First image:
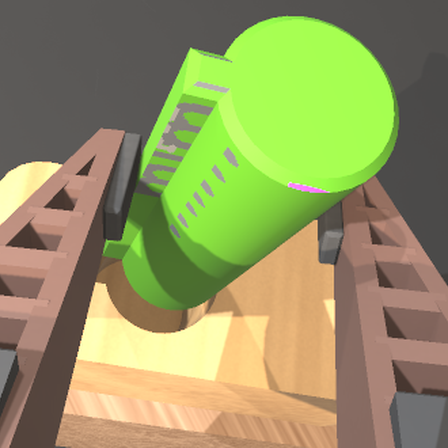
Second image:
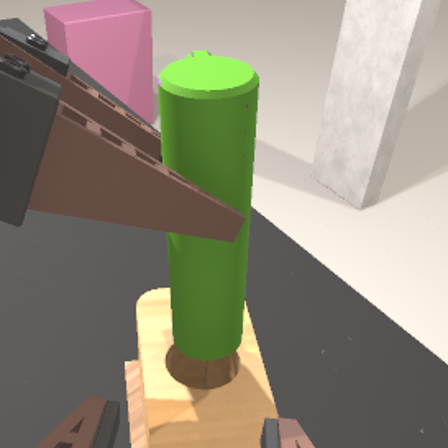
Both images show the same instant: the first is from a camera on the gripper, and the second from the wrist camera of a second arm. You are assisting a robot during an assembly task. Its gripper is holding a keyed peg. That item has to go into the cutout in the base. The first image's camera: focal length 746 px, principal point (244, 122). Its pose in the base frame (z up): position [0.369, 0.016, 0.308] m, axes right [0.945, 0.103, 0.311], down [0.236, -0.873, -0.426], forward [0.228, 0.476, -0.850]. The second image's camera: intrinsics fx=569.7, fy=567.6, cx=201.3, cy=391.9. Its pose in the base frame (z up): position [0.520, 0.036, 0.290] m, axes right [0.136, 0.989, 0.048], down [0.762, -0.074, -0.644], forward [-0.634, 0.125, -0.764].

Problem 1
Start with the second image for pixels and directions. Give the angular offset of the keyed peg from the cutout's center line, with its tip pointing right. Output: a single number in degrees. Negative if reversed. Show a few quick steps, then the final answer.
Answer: Tip at (207, 338)
50 mm back along its center line: (208, 188)
If it were straight, that would be at (219, 190)
The difference has a component of 11.2 px left
At about 4.14 px/mm, that's 11.2 / 4.14 = 2.7 mm
Its tail end leans asin(2.7 / 50) = 3° that way, so its tip points right
Answer: 3
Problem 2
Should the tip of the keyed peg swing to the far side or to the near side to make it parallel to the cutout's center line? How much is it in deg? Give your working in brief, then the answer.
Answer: If it were straight, the keyed peg would be seen about 46° from end-on
It's seen about 47° from end-on
Its tail end leans 47 - 46 = 1° to the far side, so its tip points to the near side
Answer: far side, 1 degree
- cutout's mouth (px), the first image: (163, 274)
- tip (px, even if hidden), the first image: (175, 256)
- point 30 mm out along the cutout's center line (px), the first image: (200, 230)
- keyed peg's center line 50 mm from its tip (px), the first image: (246, 174)
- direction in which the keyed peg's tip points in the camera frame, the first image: [-0.28, 0.39, 0.88]
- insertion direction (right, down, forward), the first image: [-0.31, 0.43, 0.85]
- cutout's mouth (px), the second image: (202, 360)
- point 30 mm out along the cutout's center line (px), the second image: (208, 288)
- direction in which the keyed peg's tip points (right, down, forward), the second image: [0.00, 0.66, 0.75]
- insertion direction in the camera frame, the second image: [-0.05, 0.64, 0.76]
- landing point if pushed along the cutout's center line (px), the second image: (205, 360)
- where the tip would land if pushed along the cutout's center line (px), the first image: (164, 269)
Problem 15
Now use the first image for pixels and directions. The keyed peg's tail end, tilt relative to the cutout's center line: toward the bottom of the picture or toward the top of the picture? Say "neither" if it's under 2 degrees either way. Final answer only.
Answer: down
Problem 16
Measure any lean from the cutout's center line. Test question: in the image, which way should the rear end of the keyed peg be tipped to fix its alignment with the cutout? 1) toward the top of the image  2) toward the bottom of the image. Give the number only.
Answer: 1
